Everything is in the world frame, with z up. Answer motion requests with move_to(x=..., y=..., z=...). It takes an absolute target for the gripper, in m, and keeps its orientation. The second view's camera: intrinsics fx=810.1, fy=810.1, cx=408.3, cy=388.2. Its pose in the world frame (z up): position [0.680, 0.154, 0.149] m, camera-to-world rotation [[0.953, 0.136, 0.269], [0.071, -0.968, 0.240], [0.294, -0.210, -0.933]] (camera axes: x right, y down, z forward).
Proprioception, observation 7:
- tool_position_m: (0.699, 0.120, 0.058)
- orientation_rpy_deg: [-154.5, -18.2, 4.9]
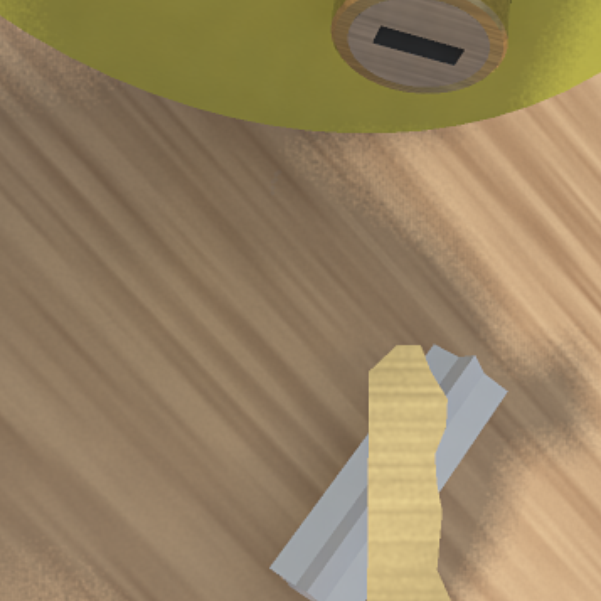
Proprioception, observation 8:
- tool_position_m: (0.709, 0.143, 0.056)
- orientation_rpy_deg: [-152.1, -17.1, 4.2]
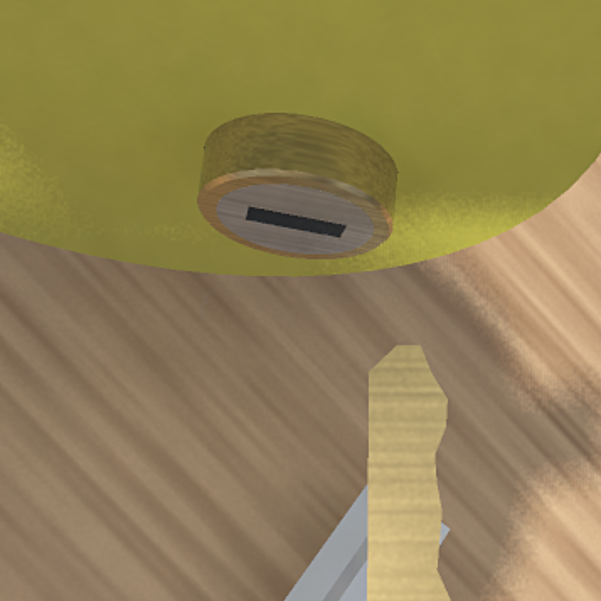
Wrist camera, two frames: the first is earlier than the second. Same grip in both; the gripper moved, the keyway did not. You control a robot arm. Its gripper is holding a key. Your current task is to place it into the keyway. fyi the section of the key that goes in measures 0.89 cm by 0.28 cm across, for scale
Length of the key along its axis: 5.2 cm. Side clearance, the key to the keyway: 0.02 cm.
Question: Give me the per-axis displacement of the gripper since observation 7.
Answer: (0.010, 0.023, -0.002)
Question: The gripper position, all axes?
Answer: (0.709, 0.143, 0.056)
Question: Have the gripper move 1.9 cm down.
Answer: move_to(x=0.709, y=0.143, z=0.037)
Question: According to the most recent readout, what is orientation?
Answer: [-152.1, -17.1, 4.2]
